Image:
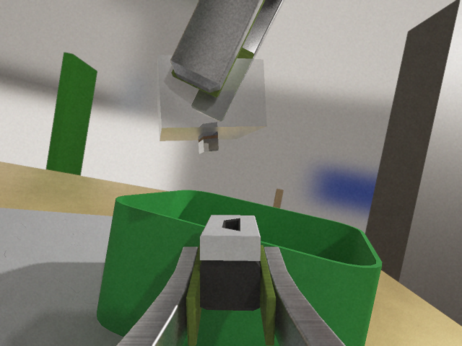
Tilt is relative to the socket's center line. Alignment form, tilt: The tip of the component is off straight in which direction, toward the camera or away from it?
The tip is off straight by 2° toward the camera.
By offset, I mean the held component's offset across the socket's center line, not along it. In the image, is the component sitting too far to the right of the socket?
No
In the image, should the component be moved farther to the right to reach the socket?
Yes
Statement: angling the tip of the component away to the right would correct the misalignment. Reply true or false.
false
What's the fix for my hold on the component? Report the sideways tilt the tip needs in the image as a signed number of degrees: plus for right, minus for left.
-3°
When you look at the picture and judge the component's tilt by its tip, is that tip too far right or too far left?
The tip is too far right.
